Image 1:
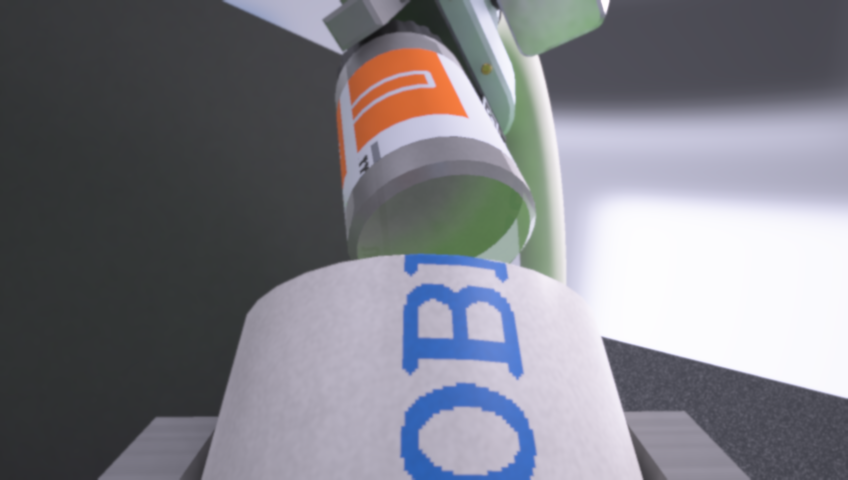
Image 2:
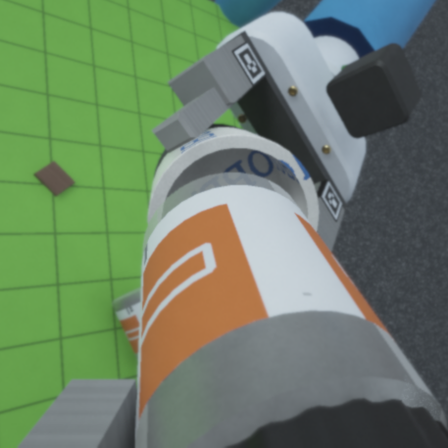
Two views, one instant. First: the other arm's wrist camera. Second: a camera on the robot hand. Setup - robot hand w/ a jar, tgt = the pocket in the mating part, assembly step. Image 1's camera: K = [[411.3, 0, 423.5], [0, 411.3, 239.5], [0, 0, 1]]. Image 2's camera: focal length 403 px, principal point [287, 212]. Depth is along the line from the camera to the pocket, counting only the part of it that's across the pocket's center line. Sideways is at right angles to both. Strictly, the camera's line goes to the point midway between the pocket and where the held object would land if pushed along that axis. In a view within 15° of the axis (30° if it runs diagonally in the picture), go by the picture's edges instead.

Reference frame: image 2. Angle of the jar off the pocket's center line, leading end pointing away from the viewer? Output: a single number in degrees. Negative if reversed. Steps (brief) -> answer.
If it were straight, the jar would be seen about 21° from end-on
It's seen about 32° from end-on
Its back end leans 32 - 21 = 11° away from the viewer, so its leading end points toward the viewer
Answer: -11
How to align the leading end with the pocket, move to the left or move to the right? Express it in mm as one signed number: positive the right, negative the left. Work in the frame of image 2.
6.1
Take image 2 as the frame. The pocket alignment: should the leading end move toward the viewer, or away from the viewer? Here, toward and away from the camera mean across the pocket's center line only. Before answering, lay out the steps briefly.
Image 2: leading end at [227, 244], pocket at [238, 221]
Image 1: leading end at [445, 245], pocket at [421, 350]
Let g be the gap along the axis, d the offset away from image 2's camera, and s the offset to the right in image 2
s ≈ -6.1 mm
In image 2 it looks 4.0 mm out along the axis: 0.33 g + 0.94 d + 0.06 s = 4.0
In image 1 it looks 23.2 mm out along the axis: 0.92 g - 0.06 d + 0.38 s = 23.2
Solving: g = 27.4 mm, d = -5.0 mm
Answer: away
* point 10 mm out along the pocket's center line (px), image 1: [420, 300]
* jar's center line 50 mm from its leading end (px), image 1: [410, 127]
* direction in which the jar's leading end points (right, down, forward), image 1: [0.18, 0.72, -0.67]
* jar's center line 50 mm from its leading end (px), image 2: [273, 393]
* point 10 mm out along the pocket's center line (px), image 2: [243, 230]
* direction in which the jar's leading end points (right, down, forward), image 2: [-0.28, -0.44, 0.85]
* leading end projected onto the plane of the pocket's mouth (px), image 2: [216, 217]
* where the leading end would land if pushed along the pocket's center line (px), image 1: [452, 360]
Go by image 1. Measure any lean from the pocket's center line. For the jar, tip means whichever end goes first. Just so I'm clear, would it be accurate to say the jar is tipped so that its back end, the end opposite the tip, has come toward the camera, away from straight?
No
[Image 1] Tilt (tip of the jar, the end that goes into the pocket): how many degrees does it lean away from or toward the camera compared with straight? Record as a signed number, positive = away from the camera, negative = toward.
-5°
